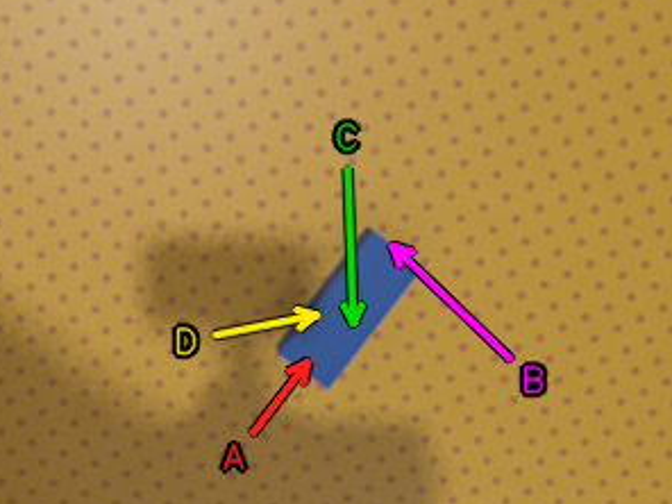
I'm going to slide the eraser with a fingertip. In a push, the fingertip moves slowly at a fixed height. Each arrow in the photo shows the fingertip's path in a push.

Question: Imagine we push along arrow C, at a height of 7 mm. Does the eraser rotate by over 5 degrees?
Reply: Yes
